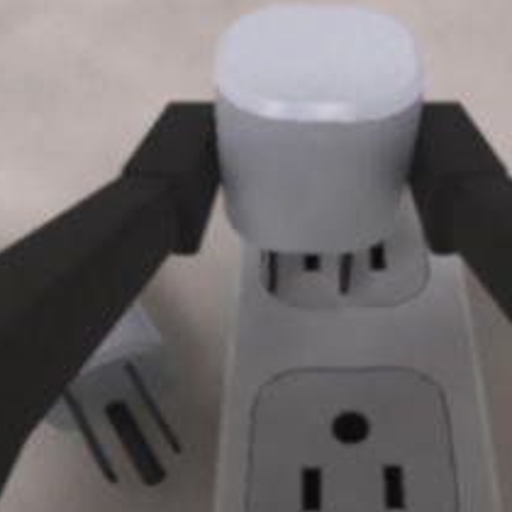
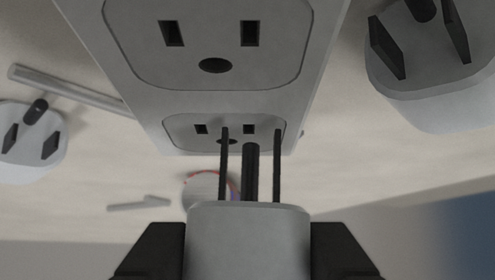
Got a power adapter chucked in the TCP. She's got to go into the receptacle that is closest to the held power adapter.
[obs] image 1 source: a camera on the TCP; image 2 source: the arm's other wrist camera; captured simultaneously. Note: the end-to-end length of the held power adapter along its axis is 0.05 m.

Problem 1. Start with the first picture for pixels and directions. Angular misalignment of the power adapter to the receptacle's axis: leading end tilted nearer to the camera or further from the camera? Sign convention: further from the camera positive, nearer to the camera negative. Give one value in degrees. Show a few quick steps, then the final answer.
Leading end at (308, 259)
30 mm back along its center line: (314, 149)
If it were straight, that would be at (307, 150)
The difference has a component of 0.8 px further from the camera
At about 4.52 px/mm, that's 0.8 / 4.52 = 0.2 mm
Its back end leans asin(0.2 / 30) = 0° that way
So: 0
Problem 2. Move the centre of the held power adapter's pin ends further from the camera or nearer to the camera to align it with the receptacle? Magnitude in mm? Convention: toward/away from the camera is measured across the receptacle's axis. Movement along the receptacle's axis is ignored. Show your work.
The first picture: leading end at (308, 259), receptacle at (343, 234)
The second picture: leading end at (251, 137), receptacle at (225, 135)
Let g be the gap along the axis, d the offset away from the first picture's camera, and s the offset to the right in the first picture
s ≈ -6.7 mm
In the first picture it looks -5.1 mm out along the axis: 0.6 g + 0.8 d + 0.03 s = -5.1
In the second picture it looks 0.5 mm out along the axis: 0.95 g + 0.31 d + 0.01 s = 0.5
Solving: g = 3.4 mm, d = -8.7 mm
So: further, 8.7 mm
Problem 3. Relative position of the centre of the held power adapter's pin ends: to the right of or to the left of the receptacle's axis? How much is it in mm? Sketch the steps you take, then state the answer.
Leading end at (308, 259), receptacle at (343, 234)
Gap along the axis ≈ 3.4 mm
Pushed straight in, it lands at (308, 269)
Its miss has a component of 34.4 px to the left
Scale that way ≈ 5.12 px/mm
Offset = 34.4 / 5.12 = 6.7 mm
So: left, 6.7 mm
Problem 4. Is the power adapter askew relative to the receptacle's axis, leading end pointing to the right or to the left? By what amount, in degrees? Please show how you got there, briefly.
Leading end at (308, 259)
30 mm back along its center line: (314, 149)
If it were straight, that would be at (307, 150)
The difference has a component of 7.3 px to the right
At about 6.39 px/mm, that's 7.3 / 6.39 = 1.1 mm
Its back end leans asin(1.1 / 30) = 2° that way, so its leading end points to the left
So: left, 2 deg
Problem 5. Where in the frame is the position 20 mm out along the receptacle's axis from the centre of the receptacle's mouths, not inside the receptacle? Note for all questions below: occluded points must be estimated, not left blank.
(347, 168)
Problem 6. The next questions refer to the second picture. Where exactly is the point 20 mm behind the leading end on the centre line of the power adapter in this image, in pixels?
(248, 215)
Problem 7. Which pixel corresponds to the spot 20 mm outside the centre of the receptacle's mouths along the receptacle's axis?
(224, 206)
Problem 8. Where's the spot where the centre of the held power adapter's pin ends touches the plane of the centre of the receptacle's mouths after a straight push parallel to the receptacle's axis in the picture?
(251, 125)
